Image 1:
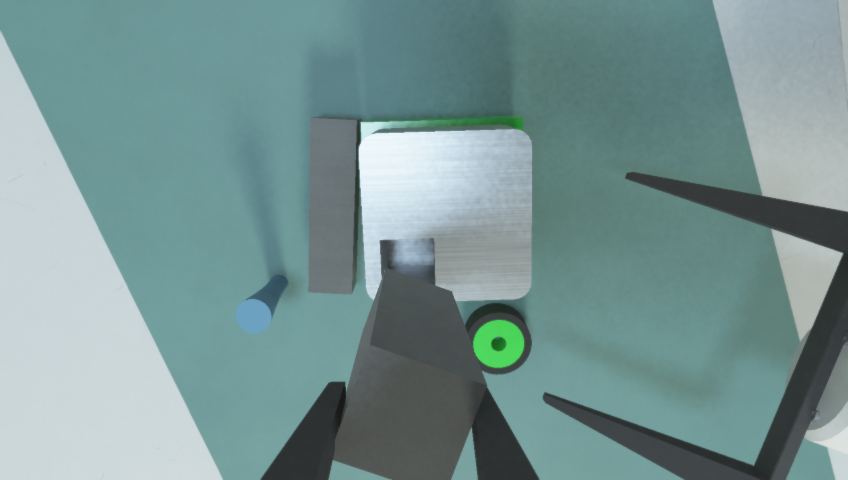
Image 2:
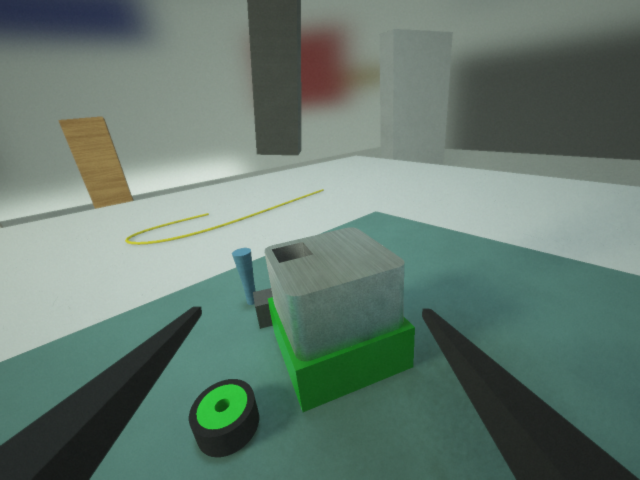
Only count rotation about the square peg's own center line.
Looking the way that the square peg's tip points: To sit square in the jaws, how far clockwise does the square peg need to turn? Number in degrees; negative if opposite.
-19
